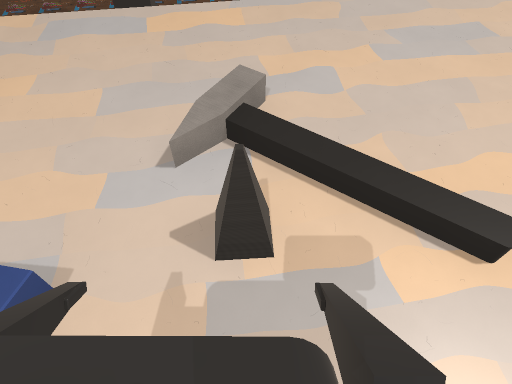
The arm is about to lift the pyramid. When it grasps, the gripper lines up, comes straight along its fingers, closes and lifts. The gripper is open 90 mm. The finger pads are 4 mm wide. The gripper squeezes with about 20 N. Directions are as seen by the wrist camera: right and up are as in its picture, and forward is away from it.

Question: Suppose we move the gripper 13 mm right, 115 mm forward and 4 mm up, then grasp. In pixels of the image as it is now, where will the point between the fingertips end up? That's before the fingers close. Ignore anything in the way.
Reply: (244, 237)

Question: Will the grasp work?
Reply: Yes

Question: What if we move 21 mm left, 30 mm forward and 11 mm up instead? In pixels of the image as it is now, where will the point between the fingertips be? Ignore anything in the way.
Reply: (166, 247)

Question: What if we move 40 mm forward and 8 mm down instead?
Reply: (213, 280)
